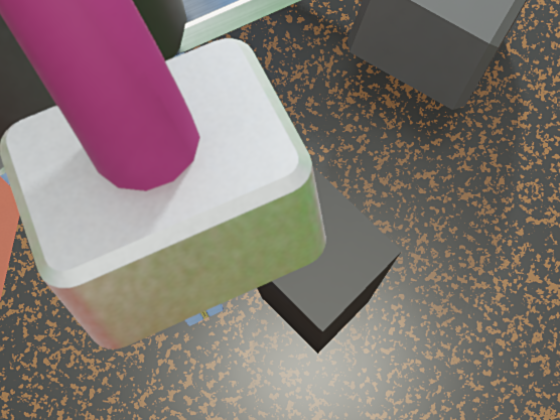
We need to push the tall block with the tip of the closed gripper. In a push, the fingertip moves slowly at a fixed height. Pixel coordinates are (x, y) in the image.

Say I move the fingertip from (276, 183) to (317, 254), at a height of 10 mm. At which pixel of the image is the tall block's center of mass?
(316, 279)

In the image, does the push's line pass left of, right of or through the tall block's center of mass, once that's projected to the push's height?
Right of it

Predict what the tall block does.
It slides, and turns clockwise by about 15° (seen from above).
